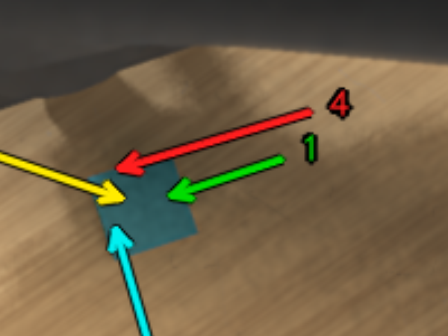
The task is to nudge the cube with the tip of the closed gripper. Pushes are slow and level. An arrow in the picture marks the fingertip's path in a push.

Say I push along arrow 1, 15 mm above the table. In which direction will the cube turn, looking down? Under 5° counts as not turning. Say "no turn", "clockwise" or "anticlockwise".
no turn
